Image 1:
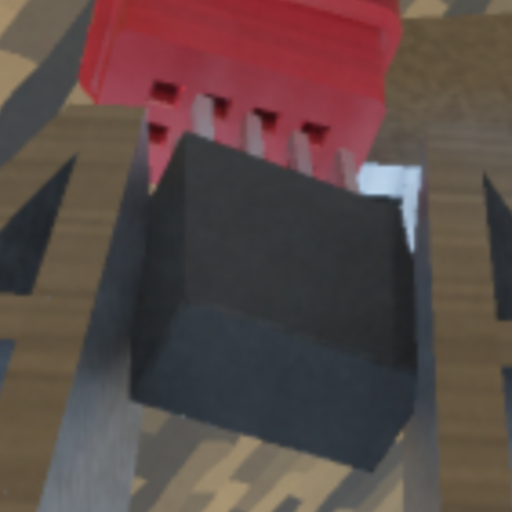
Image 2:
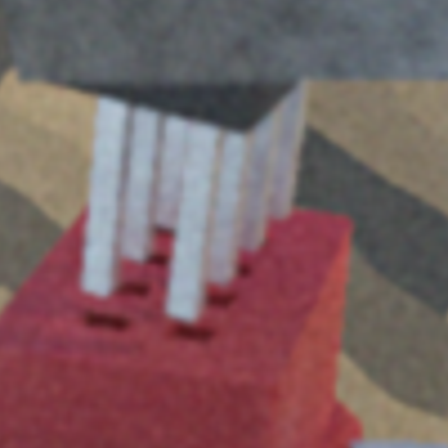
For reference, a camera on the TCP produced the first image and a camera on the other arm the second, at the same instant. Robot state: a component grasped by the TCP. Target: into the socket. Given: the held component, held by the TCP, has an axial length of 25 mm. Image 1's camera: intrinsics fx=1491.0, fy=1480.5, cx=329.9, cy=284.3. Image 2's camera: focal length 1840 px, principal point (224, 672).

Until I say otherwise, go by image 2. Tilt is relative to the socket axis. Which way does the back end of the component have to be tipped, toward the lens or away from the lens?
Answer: Away from the lens
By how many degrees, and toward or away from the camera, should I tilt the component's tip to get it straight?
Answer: 4 degrees, toward the camera.
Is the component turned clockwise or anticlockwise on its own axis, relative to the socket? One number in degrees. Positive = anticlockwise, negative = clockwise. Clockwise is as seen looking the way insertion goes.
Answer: -8
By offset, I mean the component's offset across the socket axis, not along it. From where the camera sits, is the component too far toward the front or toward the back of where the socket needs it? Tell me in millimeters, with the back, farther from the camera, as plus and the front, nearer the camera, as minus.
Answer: -2 mm
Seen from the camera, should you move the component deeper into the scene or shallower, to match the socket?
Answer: Deeper
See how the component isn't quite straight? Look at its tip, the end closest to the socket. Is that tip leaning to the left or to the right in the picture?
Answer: Left
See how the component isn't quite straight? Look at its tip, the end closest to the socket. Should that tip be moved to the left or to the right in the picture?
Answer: Right
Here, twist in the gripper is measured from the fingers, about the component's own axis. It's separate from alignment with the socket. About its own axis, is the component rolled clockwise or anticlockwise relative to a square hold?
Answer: clockwise
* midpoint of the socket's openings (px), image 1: (232, 134)
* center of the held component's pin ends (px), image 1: (262, 149)
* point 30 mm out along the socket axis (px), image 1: (206, 453)
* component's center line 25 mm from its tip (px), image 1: (284, 388)
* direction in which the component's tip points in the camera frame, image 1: [-0.08, -0.60, 0.80]
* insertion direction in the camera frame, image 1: [0.00, -0.65, 0.76]
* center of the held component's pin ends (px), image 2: (191, 248)
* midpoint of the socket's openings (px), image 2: (180, 275)
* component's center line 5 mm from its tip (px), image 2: (206, 129)
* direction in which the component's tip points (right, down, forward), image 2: [-0.12, 0.78, 0.62]
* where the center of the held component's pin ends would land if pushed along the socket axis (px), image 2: (189, 296)
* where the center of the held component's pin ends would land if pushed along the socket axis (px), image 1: (263, 132)
